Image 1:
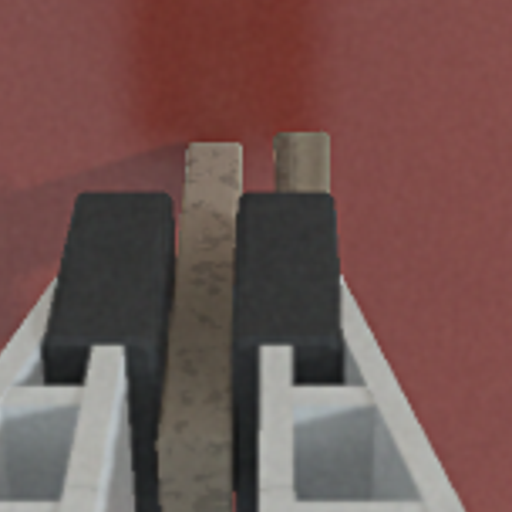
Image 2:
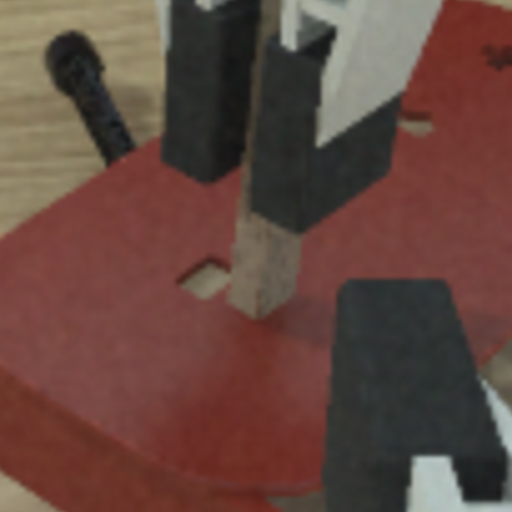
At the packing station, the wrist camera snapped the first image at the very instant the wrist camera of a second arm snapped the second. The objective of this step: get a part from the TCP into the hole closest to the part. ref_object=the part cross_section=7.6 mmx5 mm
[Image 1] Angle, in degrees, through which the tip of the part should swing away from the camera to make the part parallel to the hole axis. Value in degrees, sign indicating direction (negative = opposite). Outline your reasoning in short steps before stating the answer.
If it were straight, the part would be seen about 28° from end-on
It's seen about 29° from end-on
Its back end leans 29 - 28 = 1° away from the camera, so its tip points toward the camera
So: +1
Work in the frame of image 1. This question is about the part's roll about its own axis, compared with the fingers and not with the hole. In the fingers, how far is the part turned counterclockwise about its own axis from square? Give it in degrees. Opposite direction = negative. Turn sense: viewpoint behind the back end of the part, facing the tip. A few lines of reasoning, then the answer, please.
Across its tip, its midline runs from [189, 177] to [242, 177]
Square in the fingers, that would run from [189, 177] to [242, 177]
So it's rolled about 0°
So: 0
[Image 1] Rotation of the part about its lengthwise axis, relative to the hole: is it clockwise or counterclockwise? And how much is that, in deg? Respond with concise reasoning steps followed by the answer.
Across its tip, its midline runs from [189, 177] to [242, 177]
Matched to the hole, that would run from [189, 178] to [242, 176]
So it's rolled about 2° clockwise
So: 2° clockwise
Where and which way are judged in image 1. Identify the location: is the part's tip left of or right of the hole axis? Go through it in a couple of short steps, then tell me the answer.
Tip at [215, 177], hole at [302, 170]
Gap along the axis ≈ 0.9 mm
Pushed straight in, it lands at [216, 173]
Its miss has a component of 85.8 px left
Scale that way ≈ 10.57 px/mm
Offset = 85.8 / 10.57 = 8.1 mm
So: left
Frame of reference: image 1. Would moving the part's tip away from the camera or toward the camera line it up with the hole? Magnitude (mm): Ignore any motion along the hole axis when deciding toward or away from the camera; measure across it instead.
0.5 mm toward
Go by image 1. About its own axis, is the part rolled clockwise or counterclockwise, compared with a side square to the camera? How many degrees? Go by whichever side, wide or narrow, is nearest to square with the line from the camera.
5° counterclockwise
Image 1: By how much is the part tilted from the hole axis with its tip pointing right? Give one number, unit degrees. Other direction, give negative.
0
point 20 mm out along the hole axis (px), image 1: [305, 284]
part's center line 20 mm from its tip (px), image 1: [207, 295]
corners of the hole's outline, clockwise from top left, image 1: [272, 132], [329, 131], [330, 206], [275, 207]
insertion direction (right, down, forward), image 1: [0.00, -0.57, 0.82]
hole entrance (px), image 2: [208, 276]
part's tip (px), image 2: [261, 298]
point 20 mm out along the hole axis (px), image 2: [221, 139]
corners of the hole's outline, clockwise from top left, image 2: [172, 281], [211, 253], [244, 271], [205, 300]
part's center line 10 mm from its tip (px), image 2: [269, 232]
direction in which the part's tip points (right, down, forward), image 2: [-0.04, 0.72, 0.70]
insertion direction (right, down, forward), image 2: [-0.04, 0.71, 0.70]
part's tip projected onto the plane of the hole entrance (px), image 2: [260, 304]
